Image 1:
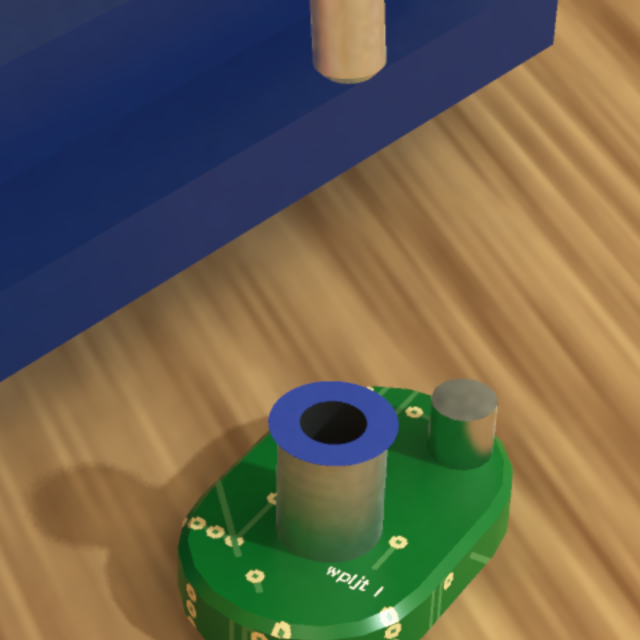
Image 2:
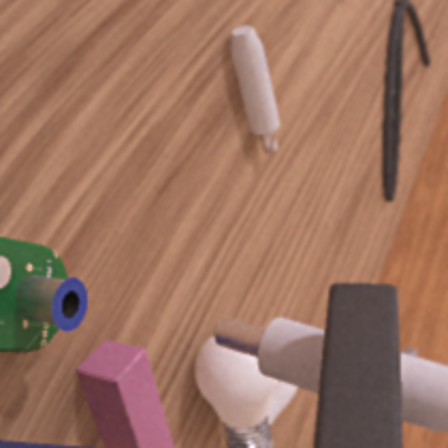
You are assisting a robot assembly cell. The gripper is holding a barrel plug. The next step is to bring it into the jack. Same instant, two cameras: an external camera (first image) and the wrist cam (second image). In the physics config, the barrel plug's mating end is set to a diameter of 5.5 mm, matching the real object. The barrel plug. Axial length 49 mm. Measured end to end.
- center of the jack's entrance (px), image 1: x=333, y=423
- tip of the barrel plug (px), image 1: x=349, y=71
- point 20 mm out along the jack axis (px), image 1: x=341, y=232
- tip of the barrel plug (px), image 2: x=219, y=329
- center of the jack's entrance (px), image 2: x=70, y=304
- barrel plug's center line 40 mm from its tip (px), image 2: x=432, y=396
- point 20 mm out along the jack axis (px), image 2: x=148, y=319
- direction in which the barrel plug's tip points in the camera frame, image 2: [-0.91, -0.27, 0.31]
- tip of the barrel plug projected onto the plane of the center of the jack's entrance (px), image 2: x=72, y=302
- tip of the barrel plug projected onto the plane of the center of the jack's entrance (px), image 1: x=334, y=427
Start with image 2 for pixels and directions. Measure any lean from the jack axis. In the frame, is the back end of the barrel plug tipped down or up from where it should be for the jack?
down
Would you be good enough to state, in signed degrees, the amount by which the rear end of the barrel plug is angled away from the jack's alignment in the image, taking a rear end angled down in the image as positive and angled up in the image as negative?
+6°
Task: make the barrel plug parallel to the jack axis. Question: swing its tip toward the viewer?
yes
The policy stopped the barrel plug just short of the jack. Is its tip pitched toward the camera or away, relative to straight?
Its tip is pitched away from the camera.
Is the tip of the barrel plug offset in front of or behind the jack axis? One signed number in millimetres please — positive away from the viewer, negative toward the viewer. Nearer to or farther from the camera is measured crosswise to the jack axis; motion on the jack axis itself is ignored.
0
